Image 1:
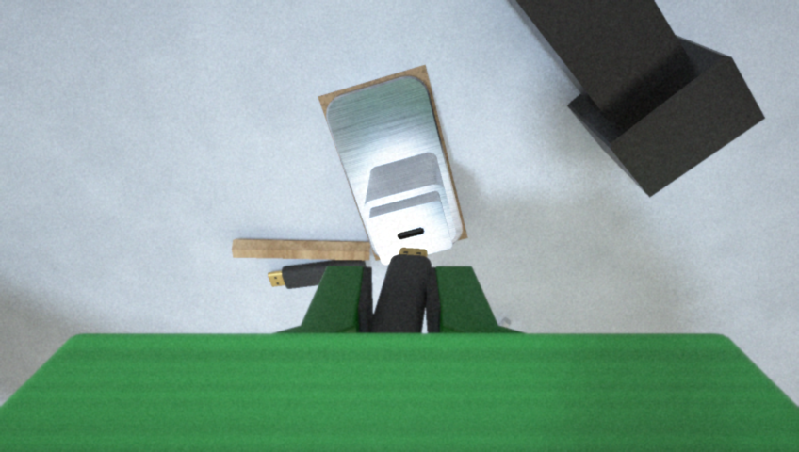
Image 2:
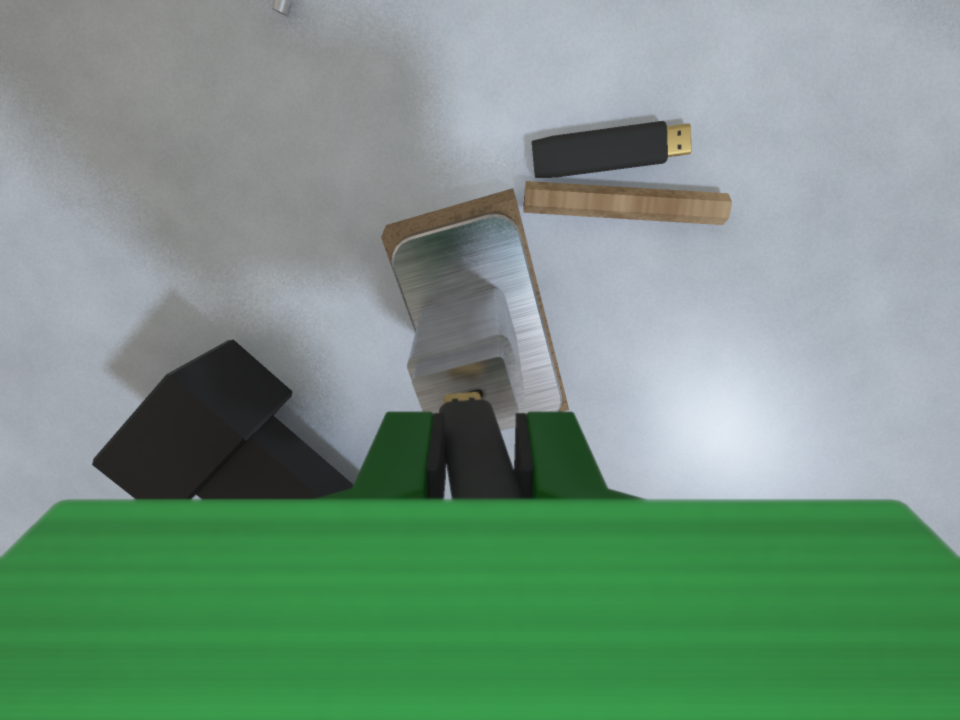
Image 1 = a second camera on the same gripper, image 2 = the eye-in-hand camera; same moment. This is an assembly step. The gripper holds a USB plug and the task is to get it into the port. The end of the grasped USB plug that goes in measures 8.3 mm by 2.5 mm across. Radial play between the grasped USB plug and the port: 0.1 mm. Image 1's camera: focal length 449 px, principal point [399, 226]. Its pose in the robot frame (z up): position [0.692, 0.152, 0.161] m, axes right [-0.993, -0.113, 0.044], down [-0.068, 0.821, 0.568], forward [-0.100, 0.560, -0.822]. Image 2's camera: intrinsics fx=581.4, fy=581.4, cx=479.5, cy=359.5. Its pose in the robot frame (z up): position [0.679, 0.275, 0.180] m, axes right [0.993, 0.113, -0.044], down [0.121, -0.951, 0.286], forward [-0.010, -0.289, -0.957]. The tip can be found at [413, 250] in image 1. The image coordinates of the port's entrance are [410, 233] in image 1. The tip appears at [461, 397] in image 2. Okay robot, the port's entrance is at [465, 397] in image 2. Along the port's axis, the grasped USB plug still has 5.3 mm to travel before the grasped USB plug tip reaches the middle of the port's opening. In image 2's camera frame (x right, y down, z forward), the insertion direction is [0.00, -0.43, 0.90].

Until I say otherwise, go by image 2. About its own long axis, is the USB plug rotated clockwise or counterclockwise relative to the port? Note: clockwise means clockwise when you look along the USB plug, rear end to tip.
Clockwise
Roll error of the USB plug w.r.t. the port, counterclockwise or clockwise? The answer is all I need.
Clockwise
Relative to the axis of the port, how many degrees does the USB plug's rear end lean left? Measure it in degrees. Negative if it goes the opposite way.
-8
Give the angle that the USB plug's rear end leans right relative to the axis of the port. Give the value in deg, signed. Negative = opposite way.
8
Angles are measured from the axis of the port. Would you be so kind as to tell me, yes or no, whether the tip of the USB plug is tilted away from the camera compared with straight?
Yes
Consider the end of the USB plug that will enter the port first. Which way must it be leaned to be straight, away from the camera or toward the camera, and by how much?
Toward the camera, 3°
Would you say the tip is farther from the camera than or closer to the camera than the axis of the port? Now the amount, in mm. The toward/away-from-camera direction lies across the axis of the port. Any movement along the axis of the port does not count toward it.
2.8 mm closer
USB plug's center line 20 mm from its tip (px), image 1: [404, 291]
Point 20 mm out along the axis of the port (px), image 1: [412, 268]
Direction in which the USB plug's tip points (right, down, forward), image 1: [0.14, -0.46, 0.88]
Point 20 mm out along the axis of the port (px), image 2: [463, 445]
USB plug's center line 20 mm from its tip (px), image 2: [473, 444]
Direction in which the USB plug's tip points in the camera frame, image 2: [-0.14, -0.39, 0.91]
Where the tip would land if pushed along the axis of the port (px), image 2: [462, 386]
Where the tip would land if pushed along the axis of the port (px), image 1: [413, 242]
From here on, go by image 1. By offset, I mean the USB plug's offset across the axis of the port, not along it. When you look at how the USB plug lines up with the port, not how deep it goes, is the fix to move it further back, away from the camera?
No
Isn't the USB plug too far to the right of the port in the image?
Yes
